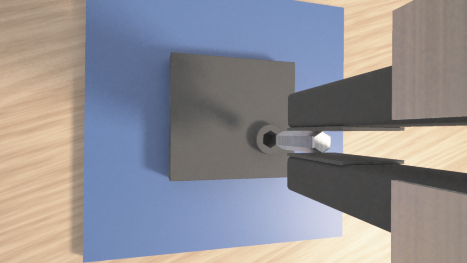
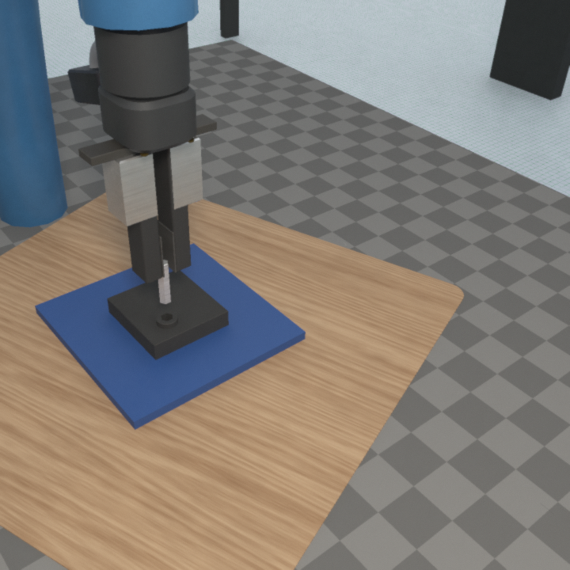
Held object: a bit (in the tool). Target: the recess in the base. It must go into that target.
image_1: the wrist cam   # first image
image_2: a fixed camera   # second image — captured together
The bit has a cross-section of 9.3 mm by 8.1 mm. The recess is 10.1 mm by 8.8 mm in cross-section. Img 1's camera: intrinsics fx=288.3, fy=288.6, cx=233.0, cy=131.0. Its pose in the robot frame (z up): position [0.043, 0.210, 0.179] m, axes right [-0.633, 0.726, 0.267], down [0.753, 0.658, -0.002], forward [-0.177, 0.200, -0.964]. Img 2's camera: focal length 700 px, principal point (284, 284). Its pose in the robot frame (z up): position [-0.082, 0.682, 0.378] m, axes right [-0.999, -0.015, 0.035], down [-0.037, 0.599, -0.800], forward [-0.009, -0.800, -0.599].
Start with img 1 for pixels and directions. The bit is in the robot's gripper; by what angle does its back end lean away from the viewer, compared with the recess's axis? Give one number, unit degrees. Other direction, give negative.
0
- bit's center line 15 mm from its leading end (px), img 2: (164, 285)
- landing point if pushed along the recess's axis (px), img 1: (270, 139)
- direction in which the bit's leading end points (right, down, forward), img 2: [-0.04, 0.80, 0.60]
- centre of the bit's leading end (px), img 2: (165, 301)
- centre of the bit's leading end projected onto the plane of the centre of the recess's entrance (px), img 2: (166, 317)
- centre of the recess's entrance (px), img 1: (270, 139)
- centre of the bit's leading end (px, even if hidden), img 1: (282, 140)
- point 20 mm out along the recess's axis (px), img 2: (165, 296)
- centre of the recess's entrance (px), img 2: (166, 317)
